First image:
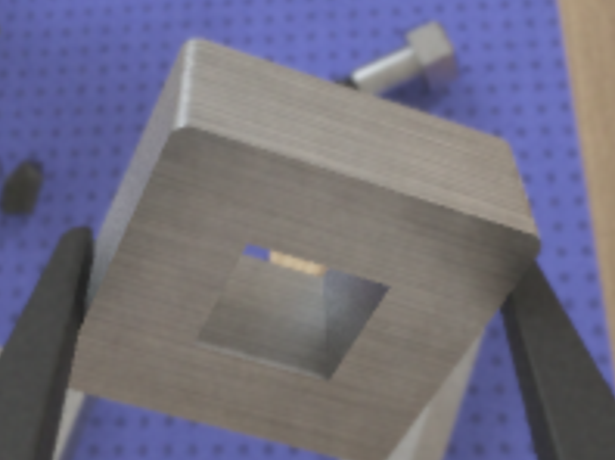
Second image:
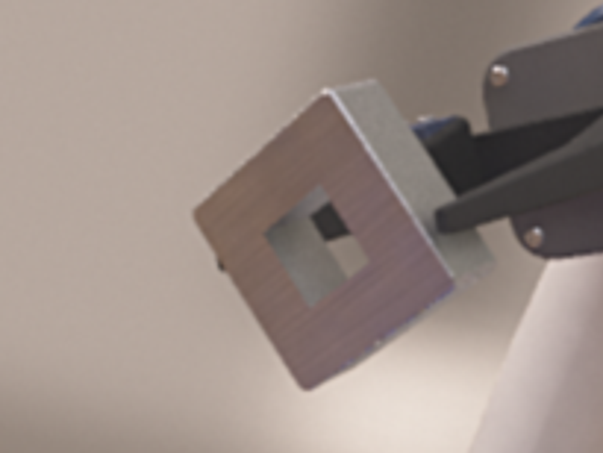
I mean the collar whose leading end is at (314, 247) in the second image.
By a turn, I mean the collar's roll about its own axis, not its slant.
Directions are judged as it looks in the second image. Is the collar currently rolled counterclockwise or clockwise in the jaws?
Counterclockwise

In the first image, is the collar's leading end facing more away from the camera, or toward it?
Away
